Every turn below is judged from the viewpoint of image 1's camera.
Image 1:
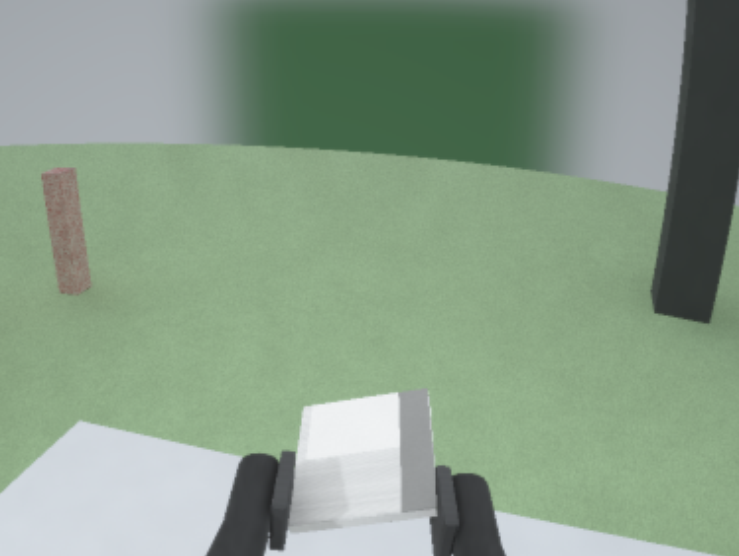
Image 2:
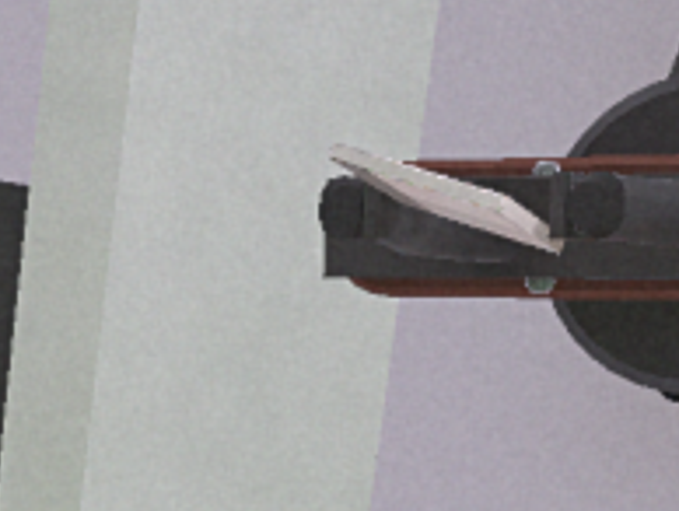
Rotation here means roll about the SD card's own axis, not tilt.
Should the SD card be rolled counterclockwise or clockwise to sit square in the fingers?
clockwise
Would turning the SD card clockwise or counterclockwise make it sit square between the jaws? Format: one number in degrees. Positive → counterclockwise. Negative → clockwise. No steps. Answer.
-17
